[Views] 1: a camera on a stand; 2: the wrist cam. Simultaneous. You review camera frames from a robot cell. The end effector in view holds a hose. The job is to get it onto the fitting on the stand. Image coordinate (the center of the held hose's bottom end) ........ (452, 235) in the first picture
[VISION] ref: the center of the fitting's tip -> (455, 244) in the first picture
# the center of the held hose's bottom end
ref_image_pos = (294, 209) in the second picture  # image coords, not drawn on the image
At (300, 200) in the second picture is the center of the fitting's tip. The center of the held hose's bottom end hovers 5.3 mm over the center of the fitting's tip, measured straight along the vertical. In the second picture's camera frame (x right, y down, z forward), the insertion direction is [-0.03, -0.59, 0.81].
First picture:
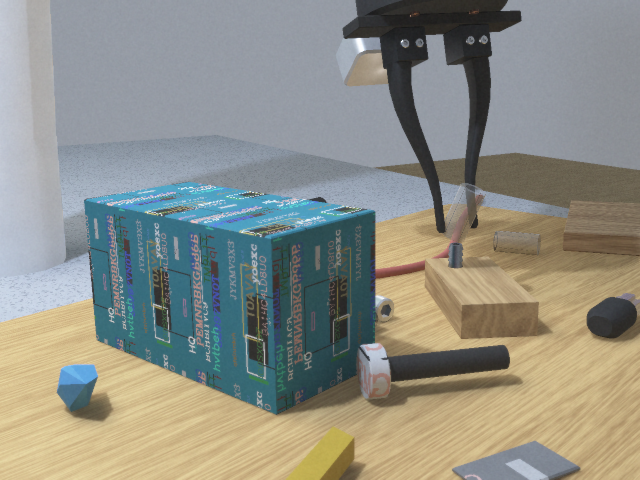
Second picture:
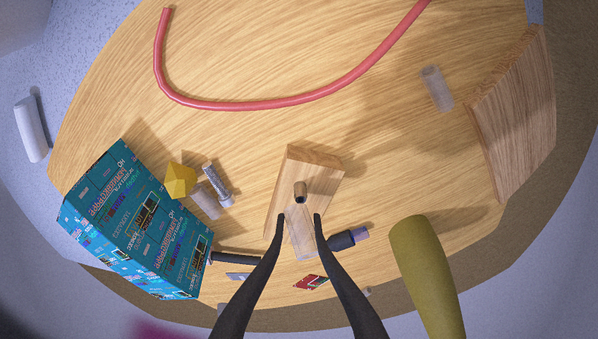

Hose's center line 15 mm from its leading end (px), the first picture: (463, 211)
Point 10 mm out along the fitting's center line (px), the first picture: (456, 225)
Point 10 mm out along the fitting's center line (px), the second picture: (301, 213)
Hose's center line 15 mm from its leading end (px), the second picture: (302, 233)
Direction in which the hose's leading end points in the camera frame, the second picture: [-0.28, -0.77, 0.57]
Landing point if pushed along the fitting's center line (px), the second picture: (294, 202)
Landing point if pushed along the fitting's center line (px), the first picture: (451, 245)

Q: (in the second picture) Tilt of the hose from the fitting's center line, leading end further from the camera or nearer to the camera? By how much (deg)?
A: 18° nearer

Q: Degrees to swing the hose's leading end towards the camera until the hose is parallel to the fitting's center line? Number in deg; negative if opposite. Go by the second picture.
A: -18

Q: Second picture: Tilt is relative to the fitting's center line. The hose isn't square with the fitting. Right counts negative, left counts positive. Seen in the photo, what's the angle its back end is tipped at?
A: -14°

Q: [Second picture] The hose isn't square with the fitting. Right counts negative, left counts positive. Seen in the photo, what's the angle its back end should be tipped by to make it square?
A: 14°

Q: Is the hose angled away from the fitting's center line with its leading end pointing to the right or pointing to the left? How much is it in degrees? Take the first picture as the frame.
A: 21° left

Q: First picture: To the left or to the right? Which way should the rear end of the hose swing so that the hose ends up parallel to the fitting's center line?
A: Left
